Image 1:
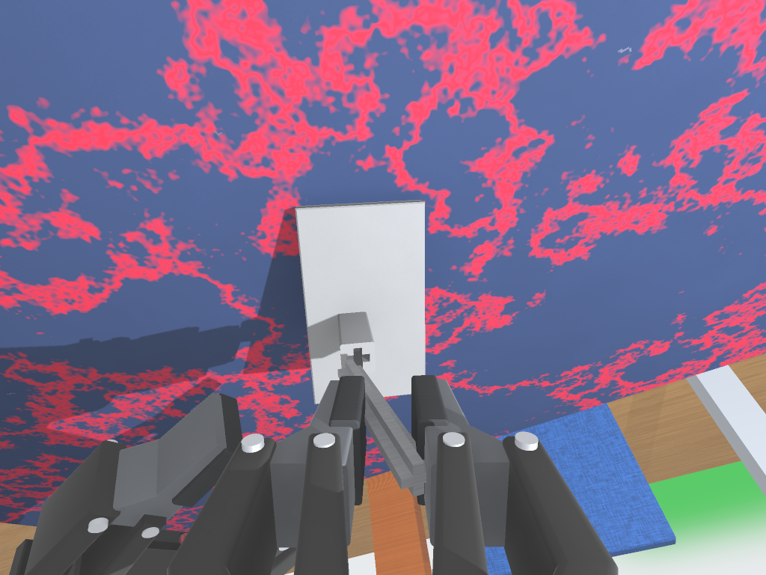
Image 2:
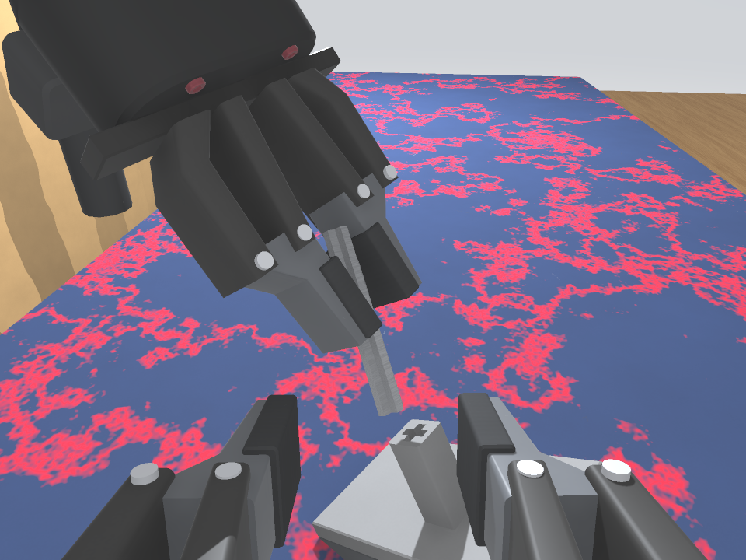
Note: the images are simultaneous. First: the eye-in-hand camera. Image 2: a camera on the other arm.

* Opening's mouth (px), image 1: (358, 358)
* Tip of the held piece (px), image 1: (349, 370)
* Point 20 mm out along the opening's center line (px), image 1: (362, 386)
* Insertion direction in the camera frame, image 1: [-0.13, -0.31, 0.94]
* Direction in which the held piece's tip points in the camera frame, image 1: [-0.33, -0.22, 0.92]
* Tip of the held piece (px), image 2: (391, 410)
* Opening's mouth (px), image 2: (414, 432)
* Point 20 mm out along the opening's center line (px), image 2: (390, 378)
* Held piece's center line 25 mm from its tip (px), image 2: (368, 335)
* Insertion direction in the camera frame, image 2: [0.39, 0.90, 0.18]
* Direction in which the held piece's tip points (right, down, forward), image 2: [0.30, 0.96, -0.01]
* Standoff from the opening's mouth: 10.7 mm
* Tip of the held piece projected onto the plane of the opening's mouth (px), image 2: (404, 439)
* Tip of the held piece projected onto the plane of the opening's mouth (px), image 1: (347, 356)
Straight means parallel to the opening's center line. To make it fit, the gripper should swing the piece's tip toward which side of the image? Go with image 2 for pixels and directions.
Right
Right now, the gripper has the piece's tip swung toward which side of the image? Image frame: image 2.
Left
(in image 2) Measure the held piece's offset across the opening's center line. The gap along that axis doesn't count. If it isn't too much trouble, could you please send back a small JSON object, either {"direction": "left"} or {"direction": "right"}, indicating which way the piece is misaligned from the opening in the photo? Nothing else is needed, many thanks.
{"direction": "left"}
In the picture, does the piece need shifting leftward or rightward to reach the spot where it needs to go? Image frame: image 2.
It needs shifting rightward.
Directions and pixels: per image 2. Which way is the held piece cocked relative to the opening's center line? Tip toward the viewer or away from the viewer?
Toward
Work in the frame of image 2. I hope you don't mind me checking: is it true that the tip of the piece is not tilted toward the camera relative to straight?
No
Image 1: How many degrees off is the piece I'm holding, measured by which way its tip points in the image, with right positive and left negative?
-12°
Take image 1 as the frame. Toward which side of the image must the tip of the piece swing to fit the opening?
Right
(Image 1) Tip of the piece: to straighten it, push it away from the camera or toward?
Toward
